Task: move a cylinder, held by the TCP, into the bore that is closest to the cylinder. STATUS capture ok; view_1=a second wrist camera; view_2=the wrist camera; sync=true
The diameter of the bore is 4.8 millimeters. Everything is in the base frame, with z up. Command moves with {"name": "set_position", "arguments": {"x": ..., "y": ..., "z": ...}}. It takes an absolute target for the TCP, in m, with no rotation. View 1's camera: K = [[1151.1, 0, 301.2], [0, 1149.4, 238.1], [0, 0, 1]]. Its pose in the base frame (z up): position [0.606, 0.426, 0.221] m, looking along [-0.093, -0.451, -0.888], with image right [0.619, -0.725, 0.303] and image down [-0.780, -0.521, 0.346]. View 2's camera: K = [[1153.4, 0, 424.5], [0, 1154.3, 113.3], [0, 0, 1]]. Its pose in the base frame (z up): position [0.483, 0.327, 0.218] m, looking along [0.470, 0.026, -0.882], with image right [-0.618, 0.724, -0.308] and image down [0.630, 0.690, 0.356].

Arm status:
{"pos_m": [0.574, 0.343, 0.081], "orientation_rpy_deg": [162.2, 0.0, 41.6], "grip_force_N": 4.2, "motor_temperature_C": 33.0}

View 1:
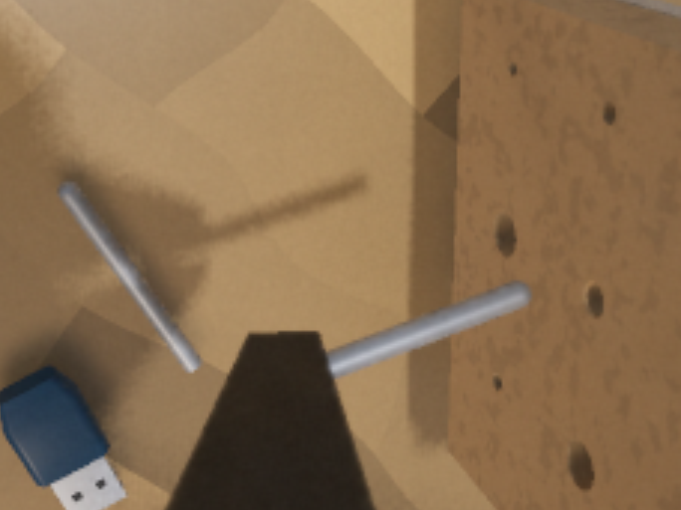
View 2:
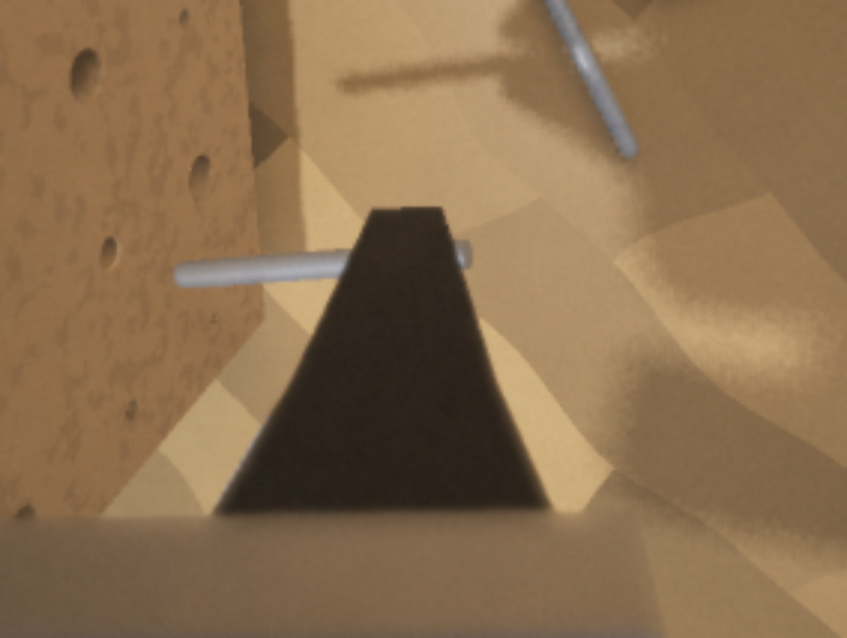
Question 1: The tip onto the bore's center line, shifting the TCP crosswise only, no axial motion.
{"name": "set_position", "arguments": {"x": 0.572, "y": 0.341, "z": 0.082}}
